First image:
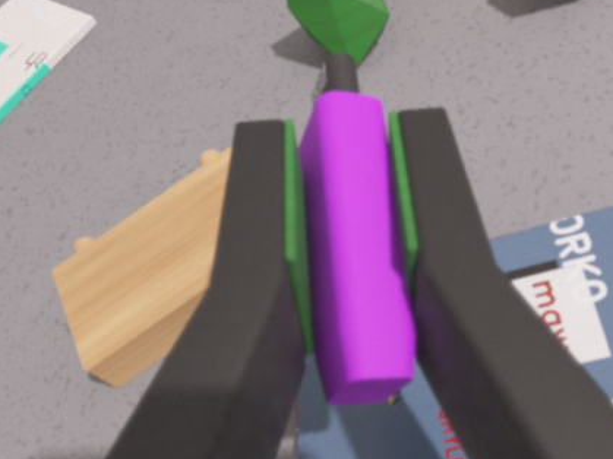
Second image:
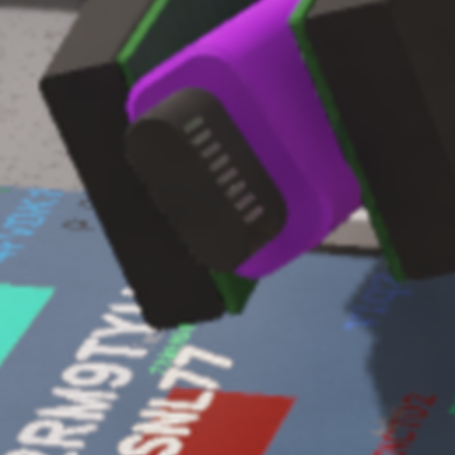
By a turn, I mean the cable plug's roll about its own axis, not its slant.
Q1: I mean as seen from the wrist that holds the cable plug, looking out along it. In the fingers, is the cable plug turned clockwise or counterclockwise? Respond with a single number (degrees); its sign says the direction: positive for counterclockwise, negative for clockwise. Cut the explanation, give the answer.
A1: -19

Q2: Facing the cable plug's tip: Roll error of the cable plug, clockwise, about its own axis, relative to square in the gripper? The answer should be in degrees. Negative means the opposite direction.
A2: -19

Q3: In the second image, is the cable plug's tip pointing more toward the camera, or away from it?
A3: toward
